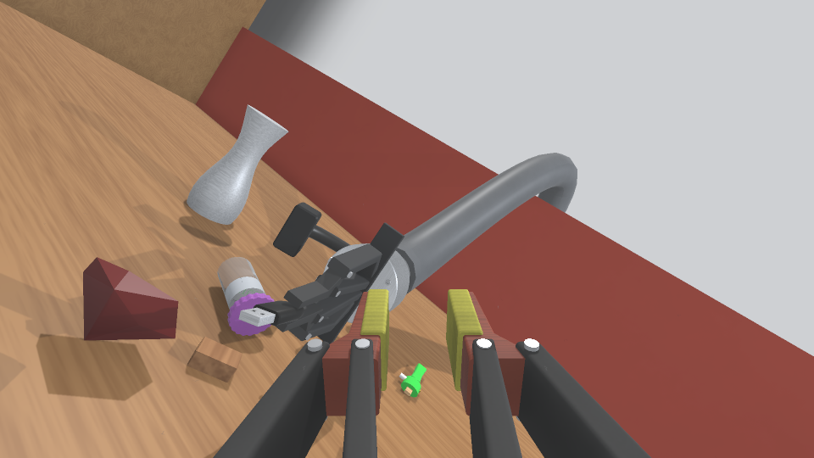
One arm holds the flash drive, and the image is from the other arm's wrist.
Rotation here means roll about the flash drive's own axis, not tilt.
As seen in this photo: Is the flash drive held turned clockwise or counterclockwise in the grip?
counterclockwise
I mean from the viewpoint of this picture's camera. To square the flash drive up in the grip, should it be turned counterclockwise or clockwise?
clockwise
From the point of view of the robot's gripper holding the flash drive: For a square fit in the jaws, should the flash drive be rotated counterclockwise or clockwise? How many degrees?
21.0° counterclockwise
